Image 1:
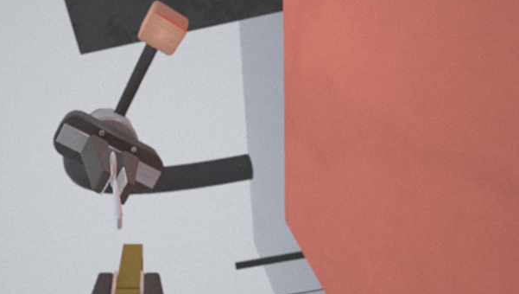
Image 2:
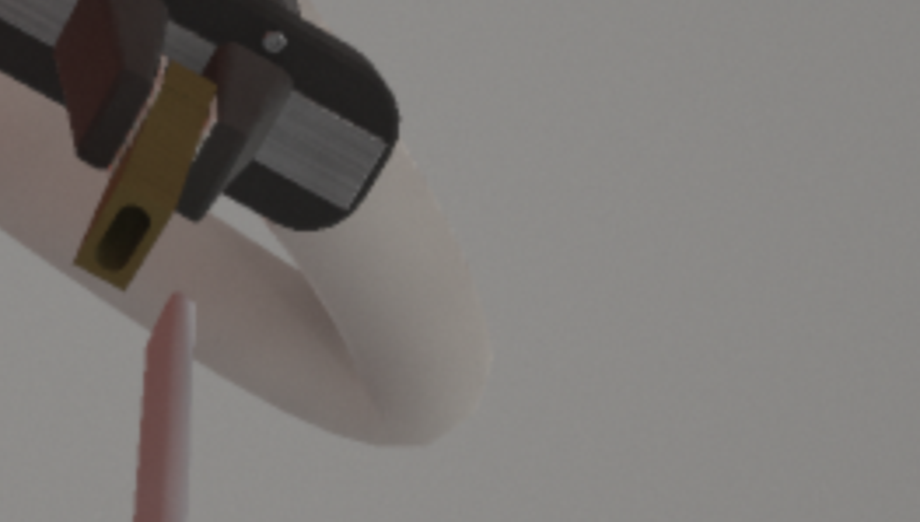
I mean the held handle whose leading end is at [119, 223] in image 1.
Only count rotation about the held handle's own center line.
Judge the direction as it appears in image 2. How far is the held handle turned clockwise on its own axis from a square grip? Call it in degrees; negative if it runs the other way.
26

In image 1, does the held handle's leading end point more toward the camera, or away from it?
Toward

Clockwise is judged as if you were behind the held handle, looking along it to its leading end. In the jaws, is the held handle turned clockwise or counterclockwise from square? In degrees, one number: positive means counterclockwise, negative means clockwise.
-26

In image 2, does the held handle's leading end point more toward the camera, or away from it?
Away

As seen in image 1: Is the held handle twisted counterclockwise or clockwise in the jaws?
Counterclockwise

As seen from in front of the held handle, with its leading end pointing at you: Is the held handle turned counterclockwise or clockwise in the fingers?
Counterclockwise
